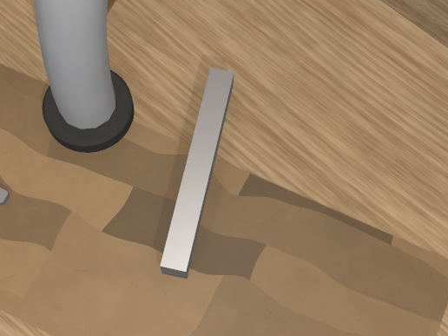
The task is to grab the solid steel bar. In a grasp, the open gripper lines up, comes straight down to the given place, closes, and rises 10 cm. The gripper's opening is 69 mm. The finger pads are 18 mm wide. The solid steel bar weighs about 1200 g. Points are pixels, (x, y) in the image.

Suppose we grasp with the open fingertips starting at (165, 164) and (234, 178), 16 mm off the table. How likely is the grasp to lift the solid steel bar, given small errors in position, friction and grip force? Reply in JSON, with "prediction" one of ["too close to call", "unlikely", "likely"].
{"prediction": "likely"}
